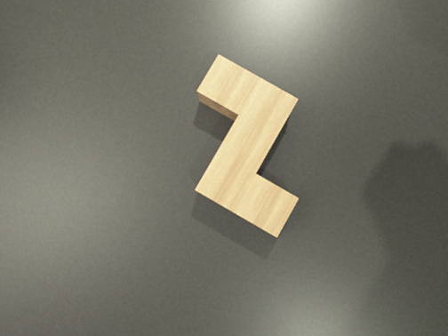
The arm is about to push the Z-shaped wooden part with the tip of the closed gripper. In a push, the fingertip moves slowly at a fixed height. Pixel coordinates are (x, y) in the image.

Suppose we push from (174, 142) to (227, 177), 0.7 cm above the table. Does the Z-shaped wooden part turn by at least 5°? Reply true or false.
true
